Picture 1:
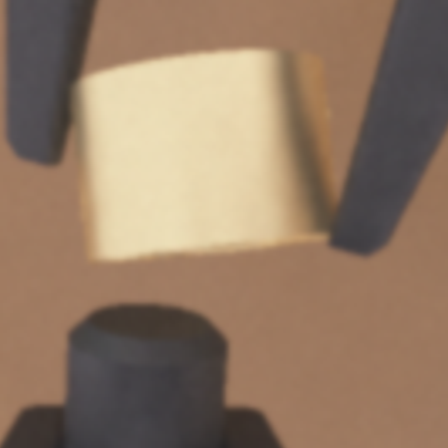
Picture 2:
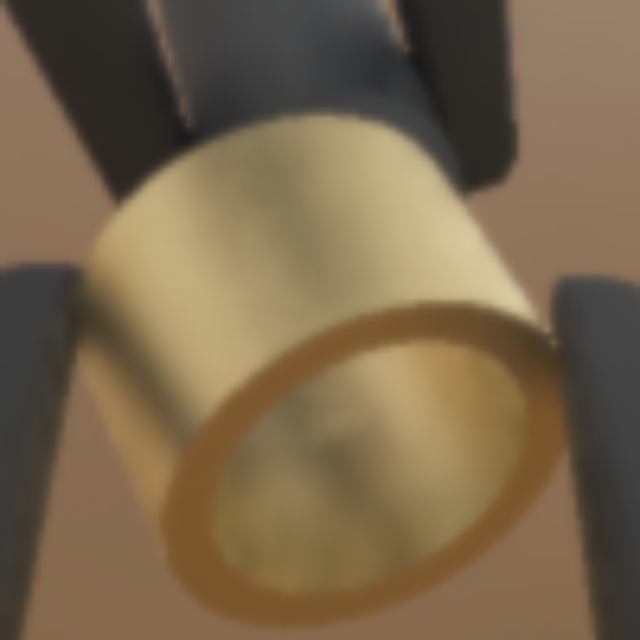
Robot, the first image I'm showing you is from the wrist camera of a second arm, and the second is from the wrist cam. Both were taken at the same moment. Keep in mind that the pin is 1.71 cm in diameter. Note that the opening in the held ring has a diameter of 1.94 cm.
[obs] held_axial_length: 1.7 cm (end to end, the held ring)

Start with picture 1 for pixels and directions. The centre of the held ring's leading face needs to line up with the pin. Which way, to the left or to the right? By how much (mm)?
6 mm left

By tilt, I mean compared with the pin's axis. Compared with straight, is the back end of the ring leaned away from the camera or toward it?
Away from the camera

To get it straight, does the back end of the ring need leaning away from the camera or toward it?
Toward the camera

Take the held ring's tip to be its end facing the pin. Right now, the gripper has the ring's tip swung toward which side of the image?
Right

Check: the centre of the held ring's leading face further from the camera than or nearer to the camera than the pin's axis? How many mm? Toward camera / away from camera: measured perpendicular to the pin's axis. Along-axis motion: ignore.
2 mm nearer

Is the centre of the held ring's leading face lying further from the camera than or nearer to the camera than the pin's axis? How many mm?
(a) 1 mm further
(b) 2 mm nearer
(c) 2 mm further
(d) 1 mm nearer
b
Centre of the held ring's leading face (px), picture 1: [213, 250]
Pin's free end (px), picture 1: [149, 320]
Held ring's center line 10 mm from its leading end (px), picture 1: [203, 152]
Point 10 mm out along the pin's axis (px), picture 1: [154, 227]
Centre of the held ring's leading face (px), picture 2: [266, 278]
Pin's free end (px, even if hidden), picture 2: [344, 220]
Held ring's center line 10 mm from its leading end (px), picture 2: [324, 384]
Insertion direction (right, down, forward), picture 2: [-0.16, -0.42, 0.89]
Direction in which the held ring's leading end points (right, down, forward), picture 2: [-0.36, -0.58, 0.73]
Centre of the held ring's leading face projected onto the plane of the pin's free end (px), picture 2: [248, 215]
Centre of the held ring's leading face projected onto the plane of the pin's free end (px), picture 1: [207, 330]
